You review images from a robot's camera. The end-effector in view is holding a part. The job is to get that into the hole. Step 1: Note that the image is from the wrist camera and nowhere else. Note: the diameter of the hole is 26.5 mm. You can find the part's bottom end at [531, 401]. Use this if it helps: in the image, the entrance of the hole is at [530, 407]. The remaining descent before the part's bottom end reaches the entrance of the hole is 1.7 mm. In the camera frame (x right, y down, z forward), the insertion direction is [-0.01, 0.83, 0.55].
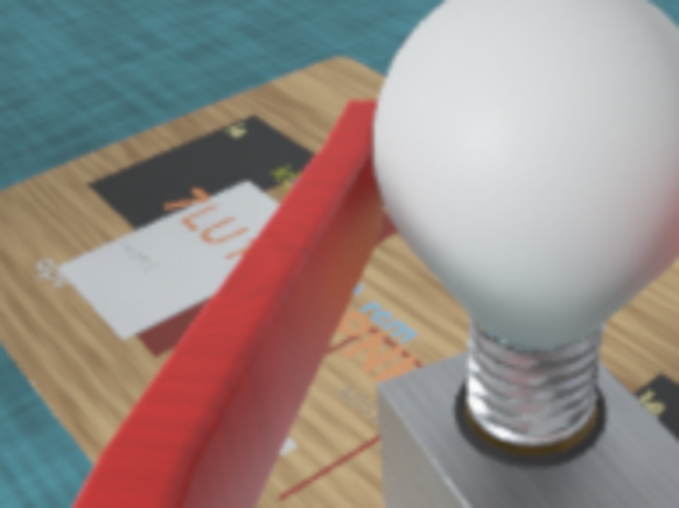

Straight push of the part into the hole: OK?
Yes. It's lined up and straight, so push it straight in.

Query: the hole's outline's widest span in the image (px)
131 px

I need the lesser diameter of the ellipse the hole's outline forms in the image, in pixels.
91 px

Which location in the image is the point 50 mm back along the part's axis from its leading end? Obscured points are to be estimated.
[544, 191]

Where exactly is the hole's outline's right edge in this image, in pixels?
[596, 411]

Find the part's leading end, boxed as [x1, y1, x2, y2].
[472, 362, 589, 443]

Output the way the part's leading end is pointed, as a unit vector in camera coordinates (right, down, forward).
[-0.02, 0.83, 0.55]

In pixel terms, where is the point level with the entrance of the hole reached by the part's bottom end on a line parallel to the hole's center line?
[530, 407]
